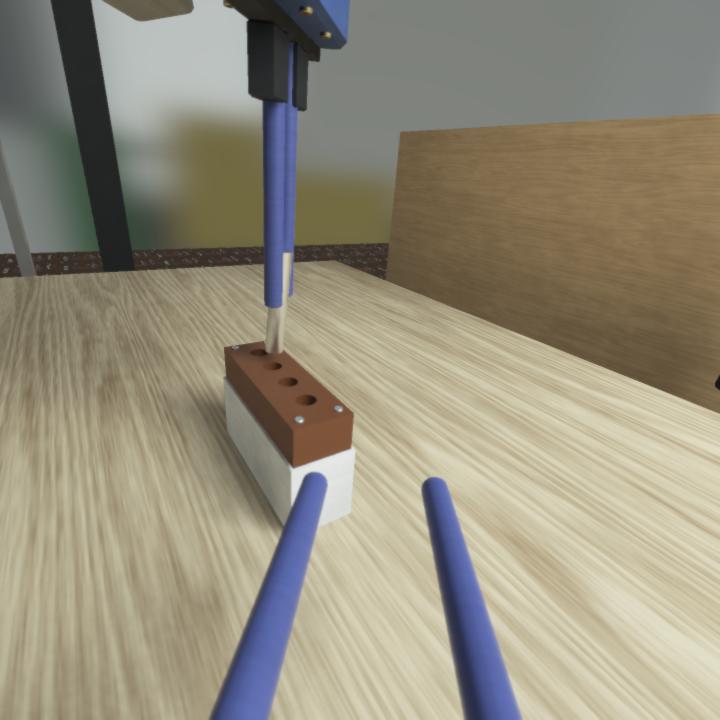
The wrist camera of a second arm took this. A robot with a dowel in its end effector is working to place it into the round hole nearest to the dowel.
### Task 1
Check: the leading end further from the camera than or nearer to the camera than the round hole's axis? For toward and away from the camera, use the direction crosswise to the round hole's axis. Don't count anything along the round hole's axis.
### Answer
further
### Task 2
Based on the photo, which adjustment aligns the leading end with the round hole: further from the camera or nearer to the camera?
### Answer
nearer
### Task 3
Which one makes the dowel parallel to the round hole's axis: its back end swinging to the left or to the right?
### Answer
left
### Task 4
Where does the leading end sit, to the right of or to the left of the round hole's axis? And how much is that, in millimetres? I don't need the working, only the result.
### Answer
0.8 mm right
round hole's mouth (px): [272, 366]
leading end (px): [273, 349]
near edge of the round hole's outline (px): [272, 370]
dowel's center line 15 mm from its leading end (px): [276, 326]
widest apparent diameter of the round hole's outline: 19 px
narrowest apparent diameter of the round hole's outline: 8 px
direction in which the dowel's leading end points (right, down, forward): [-0.18, 0.88, 0.45]
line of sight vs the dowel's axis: 63°
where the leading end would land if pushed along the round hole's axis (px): [273, 360]
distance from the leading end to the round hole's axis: 7.3 mm
